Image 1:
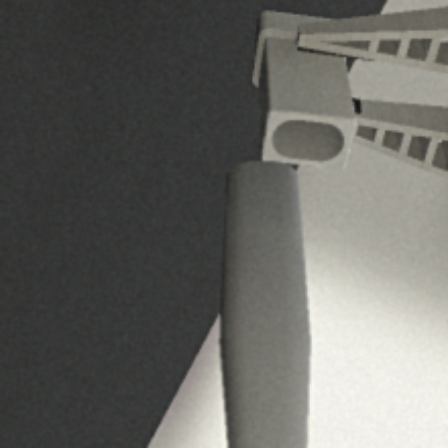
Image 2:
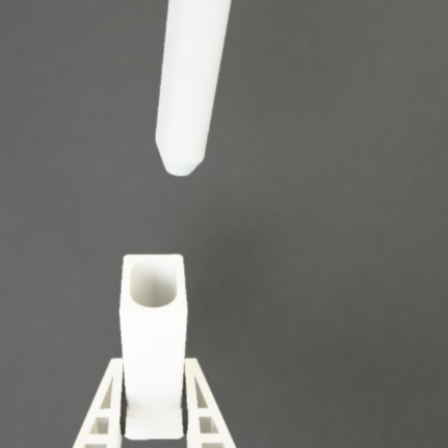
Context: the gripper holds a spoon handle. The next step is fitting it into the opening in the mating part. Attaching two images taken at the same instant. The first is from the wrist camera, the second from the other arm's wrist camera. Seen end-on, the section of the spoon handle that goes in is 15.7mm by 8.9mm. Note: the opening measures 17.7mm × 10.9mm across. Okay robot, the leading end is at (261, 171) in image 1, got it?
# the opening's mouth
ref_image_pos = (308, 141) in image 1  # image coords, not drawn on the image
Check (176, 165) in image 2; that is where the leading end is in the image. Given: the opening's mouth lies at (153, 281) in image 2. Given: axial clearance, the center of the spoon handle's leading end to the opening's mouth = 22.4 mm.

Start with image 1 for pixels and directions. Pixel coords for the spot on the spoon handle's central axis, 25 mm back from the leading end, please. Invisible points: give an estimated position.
(263, 234)
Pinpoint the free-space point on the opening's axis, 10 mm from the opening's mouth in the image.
(310, 164)
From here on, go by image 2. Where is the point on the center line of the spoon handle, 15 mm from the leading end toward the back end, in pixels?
(186, 93)
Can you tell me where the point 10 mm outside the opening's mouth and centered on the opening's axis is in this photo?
(153, 246)
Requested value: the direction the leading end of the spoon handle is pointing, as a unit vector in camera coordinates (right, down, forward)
[-0.10, 0.75, 0.66]
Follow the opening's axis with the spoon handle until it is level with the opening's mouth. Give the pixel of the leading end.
(173, 249)
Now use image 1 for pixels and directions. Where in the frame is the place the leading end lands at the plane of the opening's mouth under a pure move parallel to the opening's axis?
(259, 116)
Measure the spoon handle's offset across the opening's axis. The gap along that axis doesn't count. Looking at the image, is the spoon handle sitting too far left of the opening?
Yes
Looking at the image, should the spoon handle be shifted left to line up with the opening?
No
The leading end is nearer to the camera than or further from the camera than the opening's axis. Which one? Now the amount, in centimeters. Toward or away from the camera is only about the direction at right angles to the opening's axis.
0.78 cm nearer
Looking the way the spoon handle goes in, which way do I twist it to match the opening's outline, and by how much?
Clockwise, 8.9°
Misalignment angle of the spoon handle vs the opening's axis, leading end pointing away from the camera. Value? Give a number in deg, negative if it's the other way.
5.7
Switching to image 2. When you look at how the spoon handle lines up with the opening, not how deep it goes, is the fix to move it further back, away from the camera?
No
